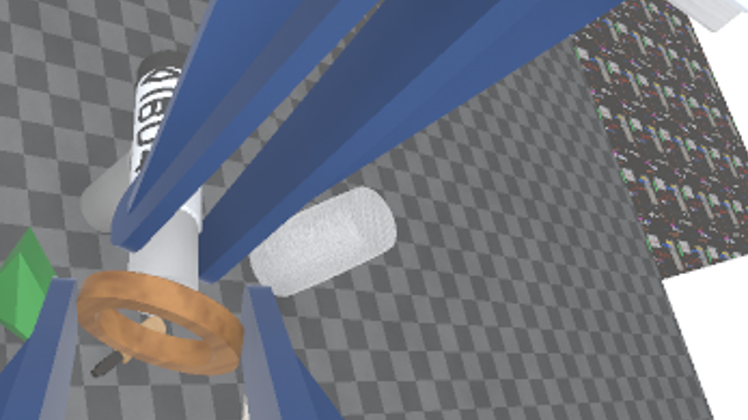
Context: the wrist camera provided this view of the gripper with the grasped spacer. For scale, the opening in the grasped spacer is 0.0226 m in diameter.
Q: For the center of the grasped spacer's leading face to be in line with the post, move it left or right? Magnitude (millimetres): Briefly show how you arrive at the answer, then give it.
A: Leading end at (163, 311), post at (162, 296)
Gap along the axis ≈ 11.4 mm
Pushed straight on, it lands at (164, 262)
Its miss has a component of 1.2 px right
Scale that way ≈ 5.11 px/mm
Offset = 1.2 / 5.11 = 0.2 mm
Answer: Left, 0.2 mm
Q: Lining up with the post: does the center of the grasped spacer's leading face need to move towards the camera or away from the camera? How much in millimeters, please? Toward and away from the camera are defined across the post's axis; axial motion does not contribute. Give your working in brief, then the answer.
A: Leading end at (163, 311), post at (162, 296)
Gap along the axis ≈ 11.4 mm
Pushed straight on, it lands at (164, 262)
Its miss has a component of 34.2 px towards the camera
Scale that way ≈ 3.09 px/mm
Offset = 34.2 / 3.09 = 11.1 mm
Answer: Away, 11.1 mm
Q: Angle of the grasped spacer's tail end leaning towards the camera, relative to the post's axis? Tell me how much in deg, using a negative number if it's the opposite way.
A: -14
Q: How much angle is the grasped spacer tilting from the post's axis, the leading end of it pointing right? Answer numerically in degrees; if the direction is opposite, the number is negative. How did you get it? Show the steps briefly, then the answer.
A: Leading end at (163, 311)
10 mm back along its center line: (145, 362)
If it were straight, that would be at (161, 359)
The difference has a component of 15.9 px left
At about 5.71 px/mm, that's 15.9 / 5.71 = 2.8 mm
Its tail end leans asin(2.8 / 10) = 16° that way, so its leading end points right
Answer: 16
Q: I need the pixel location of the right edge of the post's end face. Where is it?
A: (198, 298)
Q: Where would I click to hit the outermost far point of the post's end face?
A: (161, 317)
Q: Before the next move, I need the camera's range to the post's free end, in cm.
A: 16.7 cm
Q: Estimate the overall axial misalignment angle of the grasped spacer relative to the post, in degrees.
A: 21 degrees
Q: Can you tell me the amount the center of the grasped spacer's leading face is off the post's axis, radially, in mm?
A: 11.1 mm
